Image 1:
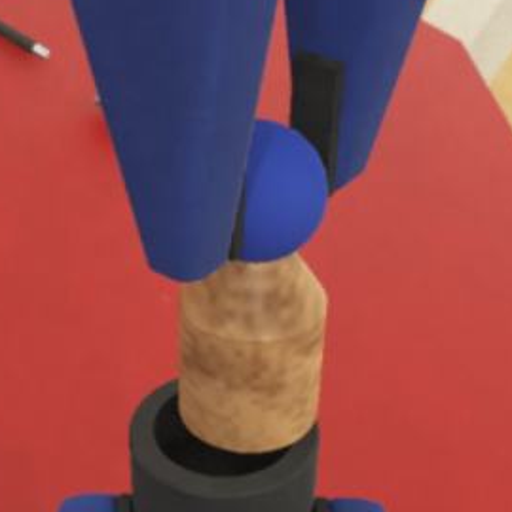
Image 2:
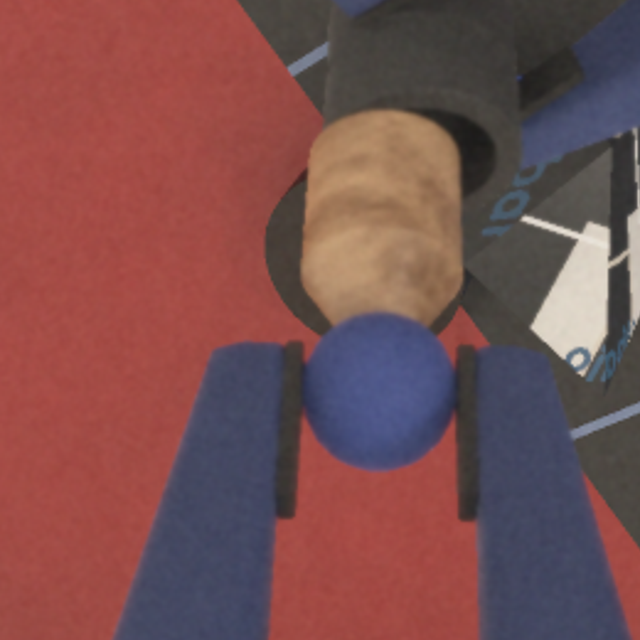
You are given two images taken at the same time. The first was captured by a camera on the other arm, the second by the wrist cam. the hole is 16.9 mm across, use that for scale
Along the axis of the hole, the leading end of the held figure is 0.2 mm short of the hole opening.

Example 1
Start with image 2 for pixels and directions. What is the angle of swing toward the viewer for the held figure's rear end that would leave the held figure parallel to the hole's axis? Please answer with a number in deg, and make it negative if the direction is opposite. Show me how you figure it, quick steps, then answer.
Leading end at [384, 158]
30 mm back along its center line: [379, 395]
If it were straight, that would be at [380, 395]
The difference has a component of 0.2 px toward the viewer
At about 5.54 px/mm, that's 0.2 / 5.54 = 0.0 mm
Its rear end leans asin(0.0 / 30) = 0° that way
Answer: 0
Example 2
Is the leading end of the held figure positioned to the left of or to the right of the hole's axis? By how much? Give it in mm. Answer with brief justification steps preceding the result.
Leading end at [384, 158], hole at [422, 159]
Gap along the axis ≈ 0.2 mm
Pushed straight in, it lands at [384, 157]
Its miss has a component of 37.9 px to the left
Scale that way ≈ 8.94 px/mm
Offset = 37.9 / 8.94 = 4.2 mm
Answer: 4.2 mm left
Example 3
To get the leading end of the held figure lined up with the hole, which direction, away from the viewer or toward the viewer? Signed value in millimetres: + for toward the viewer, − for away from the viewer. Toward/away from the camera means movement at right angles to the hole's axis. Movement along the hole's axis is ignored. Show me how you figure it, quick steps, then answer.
Image 2: leading end at [384, 158], hole at [422, 159]
Image 1: leading end at [248, 408], hole at [224, 426]
Let g be the gap along the axis, d the offset away from image 2's camera, and s the offset to the right in image 2
s ≈ -4.2 mm
In image 2 it looks -0.2 mm out along the axis: 0.76 g + 0.66 d + 0.01 s = -0.2
In image 1 it looks 2.8 mm across the axis (right is positive): -0.8 d - 0.59 s = 2.8
Solving: g = 0.1 mm, d = -0.4 mm
Answer: -0.4
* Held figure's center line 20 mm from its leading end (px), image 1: [253, 268]
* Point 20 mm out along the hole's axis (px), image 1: [227, 285]
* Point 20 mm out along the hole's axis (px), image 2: [423, 308]
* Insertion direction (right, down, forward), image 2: [-0.01, -0.71, 0.70]
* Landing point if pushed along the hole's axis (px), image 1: [248, 409]
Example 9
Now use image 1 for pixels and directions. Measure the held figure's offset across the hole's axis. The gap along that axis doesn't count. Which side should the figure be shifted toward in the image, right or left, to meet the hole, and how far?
Left, 2.8 mm
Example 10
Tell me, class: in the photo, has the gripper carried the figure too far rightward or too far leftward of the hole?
It has carried it too far rightward.
